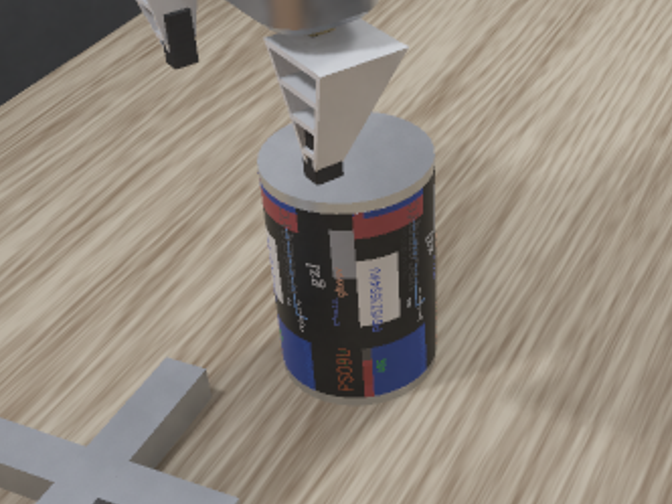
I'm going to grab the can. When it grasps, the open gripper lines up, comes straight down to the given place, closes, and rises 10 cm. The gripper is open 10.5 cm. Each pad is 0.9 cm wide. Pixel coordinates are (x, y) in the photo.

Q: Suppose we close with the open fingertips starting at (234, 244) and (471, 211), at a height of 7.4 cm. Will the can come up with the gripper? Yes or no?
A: Yes
